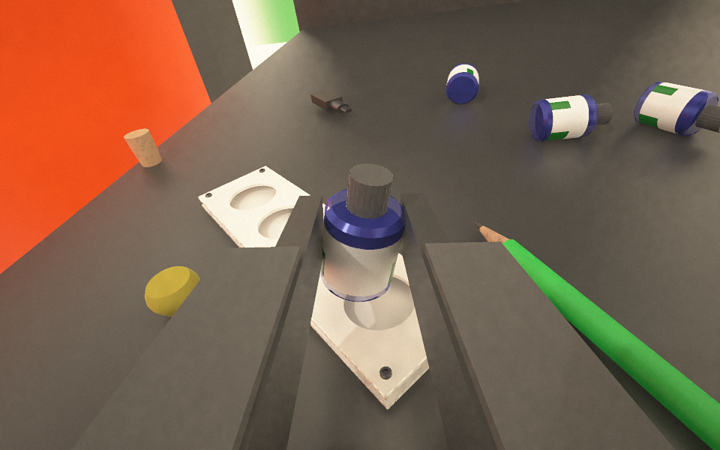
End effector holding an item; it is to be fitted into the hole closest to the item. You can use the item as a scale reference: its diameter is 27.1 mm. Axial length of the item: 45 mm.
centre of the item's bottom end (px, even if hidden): (355, 277)
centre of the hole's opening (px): (379, 299)
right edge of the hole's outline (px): (414, 292)
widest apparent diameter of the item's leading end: 60 px
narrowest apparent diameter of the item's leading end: 44 px
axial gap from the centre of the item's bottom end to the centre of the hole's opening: 12.8 mm
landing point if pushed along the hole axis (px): (360, 298)
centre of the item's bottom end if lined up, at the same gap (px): (375, 277)
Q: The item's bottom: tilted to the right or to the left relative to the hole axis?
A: left
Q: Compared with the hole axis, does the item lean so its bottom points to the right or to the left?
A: left
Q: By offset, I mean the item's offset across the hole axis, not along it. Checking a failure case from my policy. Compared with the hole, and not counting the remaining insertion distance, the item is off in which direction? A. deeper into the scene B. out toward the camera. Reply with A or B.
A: A
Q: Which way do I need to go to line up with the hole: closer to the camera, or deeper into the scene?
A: Closer to the camera.
